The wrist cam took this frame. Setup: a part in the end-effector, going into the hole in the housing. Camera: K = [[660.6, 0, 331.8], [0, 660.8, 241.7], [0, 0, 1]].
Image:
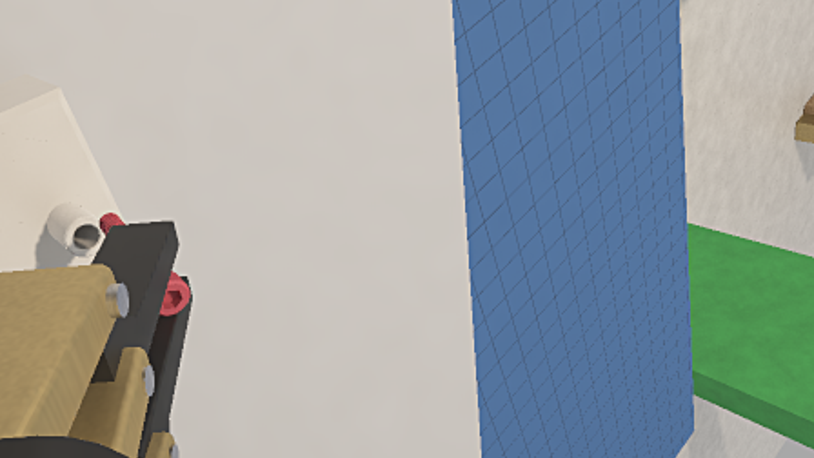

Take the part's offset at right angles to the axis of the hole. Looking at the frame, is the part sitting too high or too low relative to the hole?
Too high
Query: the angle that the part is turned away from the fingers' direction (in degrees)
33°
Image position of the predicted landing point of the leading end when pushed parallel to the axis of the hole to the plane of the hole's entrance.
(94, 211)
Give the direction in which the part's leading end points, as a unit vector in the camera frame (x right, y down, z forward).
[-0.57, -0.43, 0.71]
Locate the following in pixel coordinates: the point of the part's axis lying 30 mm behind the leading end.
(159, 283)
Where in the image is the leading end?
(109, 222)
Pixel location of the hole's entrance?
(87, 237)
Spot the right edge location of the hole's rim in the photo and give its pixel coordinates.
(99, 234)
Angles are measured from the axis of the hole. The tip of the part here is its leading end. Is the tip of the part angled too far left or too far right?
Too far right
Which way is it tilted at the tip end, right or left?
right
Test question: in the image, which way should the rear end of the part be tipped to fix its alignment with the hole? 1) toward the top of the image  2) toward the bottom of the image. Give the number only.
1
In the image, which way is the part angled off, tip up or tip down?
Tip up
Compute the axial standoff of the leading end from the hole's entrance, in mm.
8.9 mm
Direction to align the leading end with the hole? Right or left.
left
